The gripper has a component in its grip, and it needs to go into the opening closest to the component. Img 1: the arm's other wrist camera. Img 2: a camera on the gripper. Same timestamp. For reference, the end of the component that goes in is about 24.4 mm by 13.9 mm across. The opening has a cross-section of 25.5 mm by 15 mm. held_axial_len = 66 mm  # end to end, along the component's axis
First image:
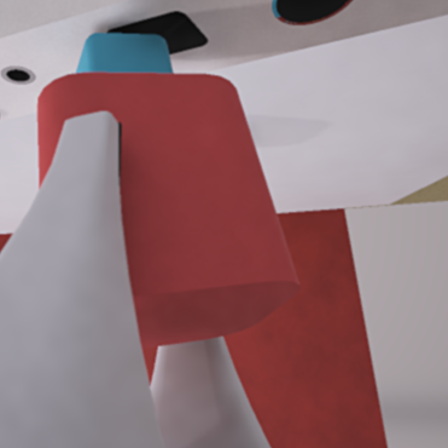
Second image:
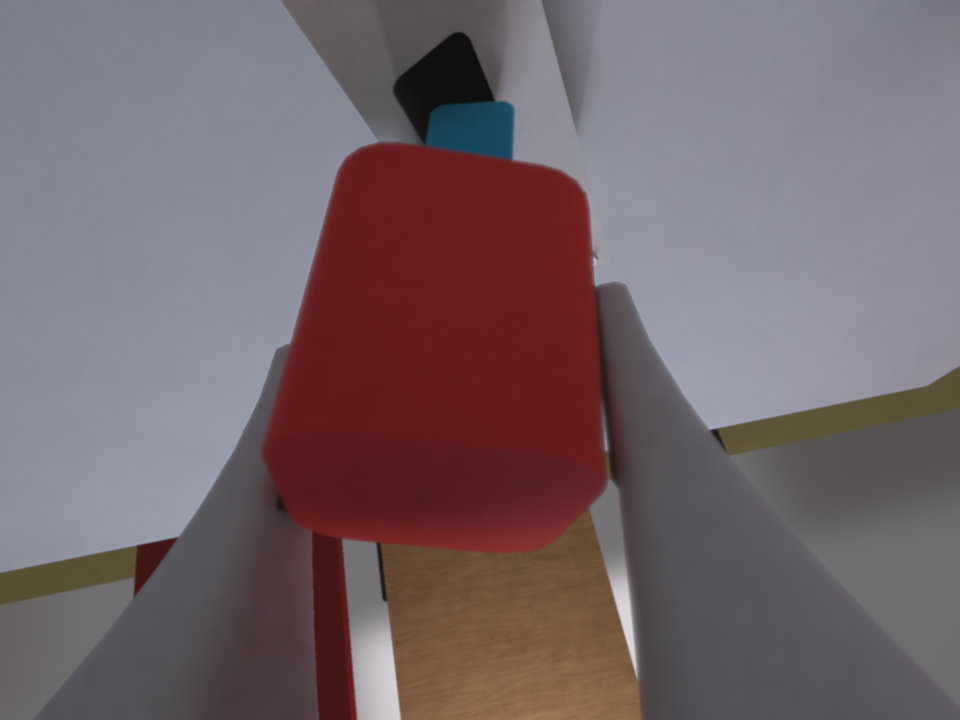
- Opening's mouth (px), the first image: (152, 39)
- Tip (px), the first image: (124, 56)
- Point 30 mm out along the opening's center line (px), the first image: (161, 155)
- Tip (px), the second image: (466, 153)
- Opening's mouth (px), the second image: (452, 110)
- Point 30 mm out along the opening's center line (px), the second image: (486, 244)
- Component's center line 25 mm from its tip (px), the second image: (455, 256)
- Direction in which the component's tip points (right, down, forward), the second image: [0.05, -0.85, 0.53]
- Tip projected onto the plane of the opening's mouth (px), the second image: (462, 140)
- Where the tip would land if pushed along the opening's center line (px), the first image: (124, 45)

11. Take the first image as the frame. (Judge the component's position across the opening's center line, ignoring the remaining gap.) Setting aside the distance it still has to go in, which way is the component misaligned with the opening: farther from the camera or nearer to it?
Farther

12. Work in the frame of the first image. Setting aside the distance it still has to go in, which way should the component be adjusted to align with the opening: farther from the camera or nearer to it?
Nearer

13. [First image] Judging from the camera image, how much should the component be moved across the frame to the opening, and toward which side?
7.0 mm toward the right

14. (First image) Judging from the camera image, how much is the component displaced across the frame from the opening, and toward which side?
7.0 mm toward the left

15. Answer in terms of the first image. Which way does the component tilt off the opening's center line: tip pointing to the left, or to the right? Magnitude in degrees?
5° left

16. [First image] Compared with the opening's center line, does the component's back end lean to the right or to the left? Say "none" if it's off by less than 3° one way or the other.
Right

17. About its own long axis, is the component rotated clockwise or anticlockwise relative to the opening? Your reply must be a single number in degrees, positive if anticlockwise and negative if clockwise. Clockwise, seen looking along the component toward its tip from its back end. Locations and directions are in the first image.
-29

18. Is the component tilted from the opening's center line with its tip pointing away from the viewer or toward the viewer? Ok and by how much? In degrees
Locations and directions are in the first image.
14° away

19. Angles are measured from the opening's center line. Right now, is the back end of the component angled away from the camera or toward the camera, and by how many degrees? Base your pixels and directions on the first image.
Toward the camera, 14 degrees

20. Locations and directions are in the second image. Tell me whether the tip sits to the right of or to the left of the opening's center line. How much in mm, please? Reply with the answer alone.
0.5 mm right
